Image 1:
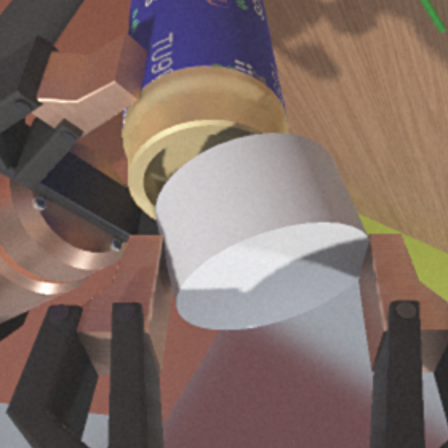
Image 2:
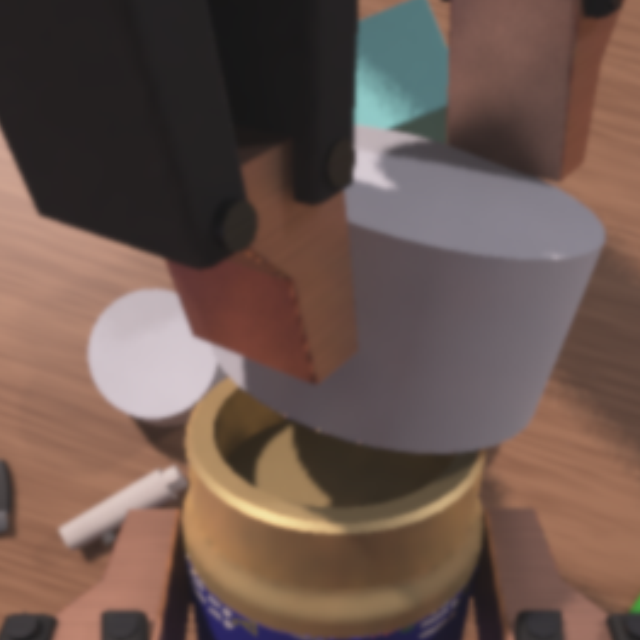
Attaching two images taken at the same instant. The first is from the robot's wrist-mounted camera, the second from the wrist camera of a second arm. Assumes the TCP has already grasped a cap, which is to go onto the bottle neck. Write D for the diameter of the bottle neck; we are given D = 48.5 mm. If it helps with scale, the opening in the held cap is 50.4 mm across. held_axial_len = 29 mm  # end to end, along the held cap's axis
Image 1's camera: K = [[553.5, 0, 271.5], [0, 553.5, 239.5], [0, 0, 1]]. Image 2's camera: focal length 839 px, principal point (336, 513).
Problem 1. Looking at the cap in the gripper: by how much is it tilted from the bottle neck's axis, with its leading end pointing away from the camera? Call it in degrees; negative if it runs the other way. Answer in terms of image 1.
-5
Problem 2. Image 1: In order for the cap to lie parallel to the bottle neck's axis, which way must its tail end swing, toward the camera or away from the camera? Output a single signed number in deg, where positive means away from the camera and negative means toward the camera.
-5
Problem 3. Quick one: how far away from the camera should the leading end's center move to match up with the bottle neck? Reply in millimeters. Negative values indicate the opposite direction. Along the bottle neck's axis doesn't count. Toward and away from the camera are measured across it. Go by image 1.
0.4
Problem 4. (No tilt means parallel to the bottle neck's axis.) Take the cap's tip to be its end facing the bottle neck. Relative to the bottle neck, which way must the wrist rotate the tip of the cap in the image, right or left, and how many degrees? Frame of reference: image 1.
Right, 10 degrees
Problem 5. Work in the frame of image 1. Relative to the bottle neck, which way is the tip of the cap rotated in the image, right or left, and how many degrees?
Left, 10 degrees
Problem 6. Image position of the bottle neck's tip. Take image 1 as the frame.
(210, 184)
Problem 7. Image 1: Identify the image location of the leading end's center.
(248, 198)
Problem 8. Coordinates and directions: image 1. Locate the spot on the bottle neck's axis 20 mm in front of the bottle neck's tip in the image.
(214, 237)
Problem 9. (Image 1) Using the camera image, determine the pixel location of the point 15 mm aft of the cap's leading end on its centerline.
(262, 240)
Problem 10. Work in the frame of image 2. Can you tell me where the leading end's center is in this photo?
(374, 359)
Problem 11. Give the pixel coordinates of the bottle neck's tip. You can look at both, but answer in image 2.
(336, 426)
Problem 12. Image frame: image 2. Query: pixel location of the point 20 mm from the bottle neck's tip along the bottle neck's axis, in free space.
(340, 314)
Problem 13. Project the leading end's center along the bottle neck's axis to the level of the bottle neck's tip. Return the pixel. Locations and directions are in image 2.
(372, 396)
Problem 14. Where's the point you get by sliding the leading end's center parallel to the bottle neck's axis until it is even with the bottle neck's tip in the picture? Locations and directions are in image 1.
(245, 180)
